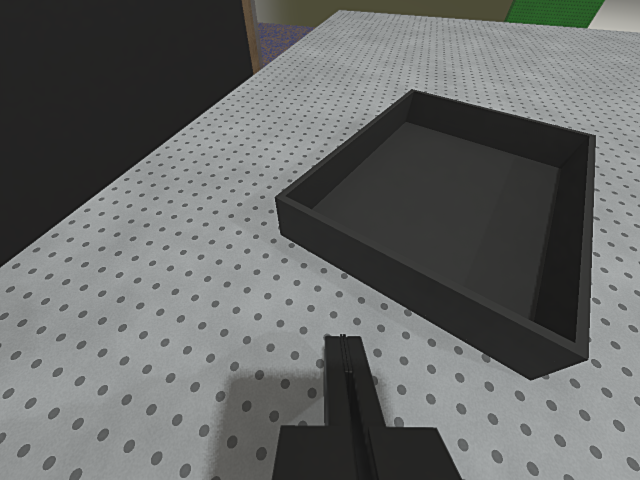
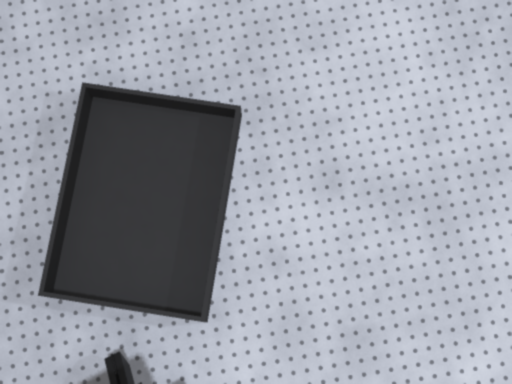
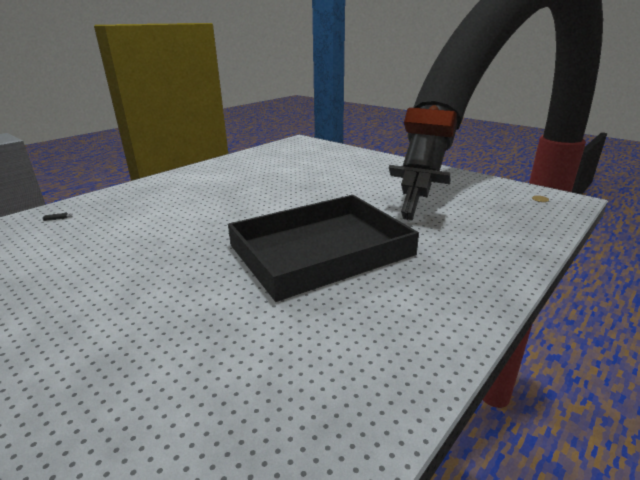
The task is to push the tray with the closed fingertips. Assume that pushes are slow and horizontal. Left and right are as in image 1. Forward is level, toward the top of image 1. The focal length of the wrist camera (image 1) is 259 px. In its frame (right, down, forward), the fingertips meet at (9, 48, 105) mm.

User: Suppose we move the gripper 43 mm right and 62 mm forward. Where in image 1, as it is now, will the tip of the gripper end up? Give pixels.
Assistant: (412, 240)

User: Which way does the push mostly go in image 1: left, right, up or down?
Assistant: up

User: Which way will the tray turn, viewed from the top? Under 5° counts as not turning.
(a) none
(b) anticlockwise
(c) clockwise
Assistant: a
